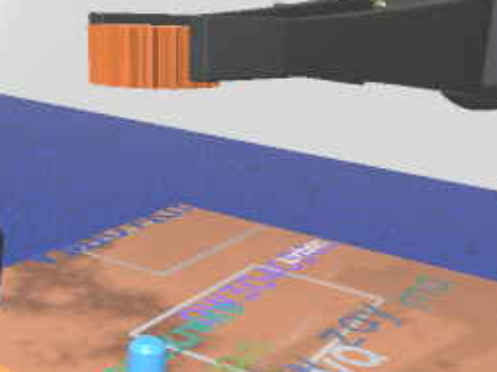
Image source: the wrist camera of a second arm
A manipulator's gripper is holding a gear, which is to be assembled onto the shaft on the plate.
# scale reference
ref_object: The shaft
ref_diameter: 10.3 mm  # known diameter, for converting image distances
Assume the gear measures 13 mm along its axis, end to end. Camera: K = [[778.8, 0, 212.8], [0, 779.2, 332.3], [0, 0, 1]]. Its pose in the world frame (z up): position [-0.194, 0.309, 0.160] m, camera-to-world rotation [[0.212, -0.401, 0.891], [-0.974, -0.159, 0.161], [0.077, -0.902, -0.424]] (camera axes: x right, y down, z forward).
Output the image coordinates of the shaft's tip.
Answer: (148, 340)

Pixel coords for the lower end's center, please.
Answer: (155, 83)

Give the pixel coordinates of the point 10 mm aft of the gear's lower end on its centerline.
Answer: (155, 38)

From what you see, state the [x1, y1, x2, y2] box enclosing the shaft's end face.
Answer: [136, 335, 160, 345]

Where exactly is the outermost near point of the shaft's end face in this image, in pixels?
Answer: (148, 345)

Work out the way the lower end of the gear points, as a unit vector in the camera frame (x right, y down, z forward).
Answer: [-0.03, 0.93, 0.38]

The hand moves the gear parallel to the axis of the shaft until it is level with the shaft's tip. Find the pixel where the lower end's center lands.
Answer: (143, 340)

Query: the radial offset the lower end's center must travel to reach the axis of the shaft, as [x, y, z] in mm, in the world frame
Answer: [0.6, -1.1, 0.0]

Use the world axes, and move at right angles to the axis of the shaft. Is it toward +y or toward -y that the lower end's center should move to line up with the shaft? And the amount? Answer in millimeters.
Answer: 1.1 mm -y

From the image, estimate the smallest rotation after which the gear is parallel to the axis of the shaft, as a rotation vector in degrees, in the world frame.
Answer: [3, -2, 0]

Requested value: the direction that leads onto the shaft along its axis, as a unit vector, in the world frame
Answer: [0.00, 0.00, -1.00]

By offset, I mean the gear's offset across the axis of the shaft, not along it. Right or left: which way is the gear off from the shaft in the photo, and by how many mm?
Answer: Left, 1.2 mm

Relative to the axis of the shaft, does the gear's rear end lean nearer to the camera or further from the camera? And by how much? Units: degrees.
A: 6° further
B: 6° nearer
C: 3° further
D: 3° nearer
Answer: C

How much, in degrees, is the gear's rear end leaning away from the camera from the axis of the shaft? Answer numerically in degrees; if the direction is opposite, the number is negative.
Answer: 3

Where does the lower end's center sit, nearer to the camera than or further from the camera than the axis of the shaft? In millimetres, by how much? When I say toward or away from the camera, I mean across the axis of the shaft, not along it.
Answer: 0.3 mm nearer

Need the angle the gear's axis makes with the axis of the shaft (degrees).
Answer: 4
